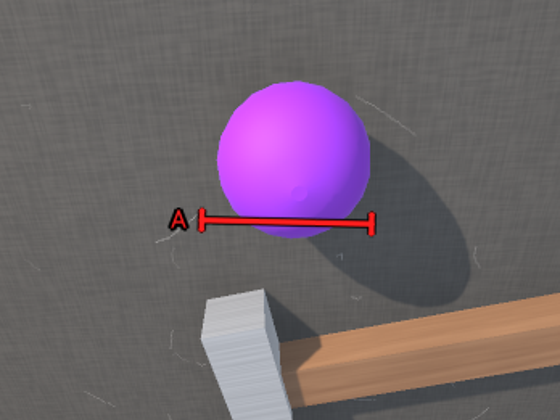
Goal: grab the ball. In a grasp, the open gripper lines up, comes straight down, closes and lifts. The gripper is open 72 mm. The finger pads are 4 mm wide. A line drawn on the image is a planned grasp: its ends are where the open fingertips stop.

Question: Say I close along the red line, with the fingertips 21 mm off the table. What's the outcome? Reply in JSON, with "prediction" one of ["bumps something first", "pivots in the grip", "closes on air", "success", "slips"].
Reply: {"prediction": "slips"}
